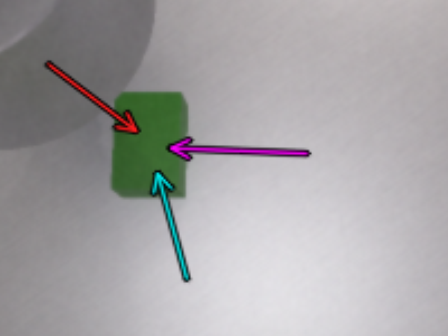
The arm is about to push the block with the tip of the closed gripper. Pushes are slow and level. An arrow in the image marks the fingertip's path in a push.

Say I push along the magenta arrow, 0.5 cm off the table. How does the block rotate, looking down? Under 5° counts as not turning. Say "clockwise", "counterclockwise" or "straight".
straight
